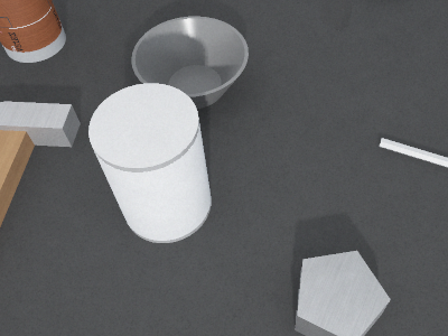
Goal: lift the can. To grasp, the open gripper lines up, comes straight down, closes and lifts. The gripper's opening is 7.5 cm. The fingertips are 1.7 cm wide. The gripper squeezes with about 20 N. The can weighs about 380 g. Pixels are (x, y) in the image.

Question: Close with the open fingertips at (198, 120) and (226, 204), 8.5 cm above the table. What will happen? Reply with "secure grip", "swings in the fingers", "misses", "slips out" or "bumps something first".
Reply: bumps something first
